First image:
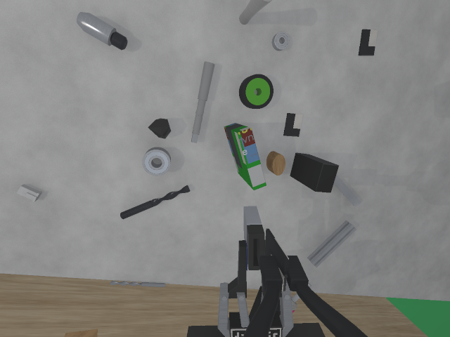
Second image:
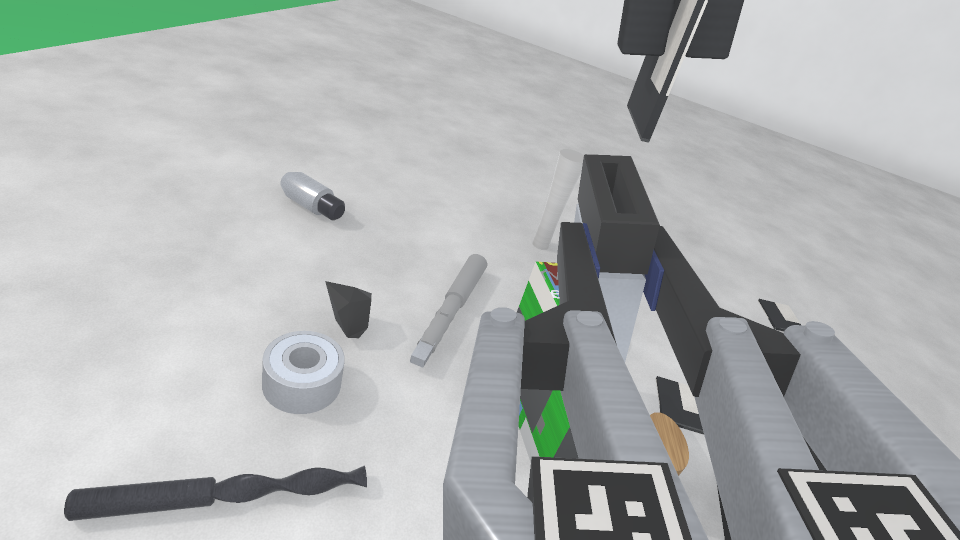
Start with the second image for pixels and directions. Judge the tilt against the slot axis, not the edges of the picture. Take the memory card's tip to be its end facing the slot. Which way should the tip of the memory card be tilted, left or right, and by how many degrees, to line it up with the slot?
Right, 10 degrees

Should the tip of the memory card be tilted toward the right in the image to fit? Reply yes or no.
yes

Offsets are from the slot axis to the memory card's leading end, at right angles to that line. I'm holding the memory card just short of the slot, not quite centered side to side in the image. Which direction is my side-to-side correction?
Leftward.

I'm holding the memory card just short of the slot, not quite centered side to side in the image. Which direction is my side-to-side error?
Rightward.

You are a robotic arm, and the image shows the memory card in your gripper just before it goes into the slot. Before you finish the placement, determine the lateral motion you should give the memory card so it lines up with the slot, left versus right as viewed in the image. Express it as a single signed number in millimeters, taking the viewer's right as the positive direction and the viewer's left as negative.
-1.6 mm

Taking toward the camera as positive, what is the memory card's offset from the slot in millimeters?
-17.5 mm

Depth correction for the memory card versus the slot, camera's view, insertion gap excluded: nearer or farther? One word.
nearer

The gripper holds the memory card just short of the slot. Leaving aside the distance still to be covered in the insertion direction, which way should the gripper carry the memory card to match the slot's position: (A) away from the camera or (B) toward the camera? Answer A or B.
B
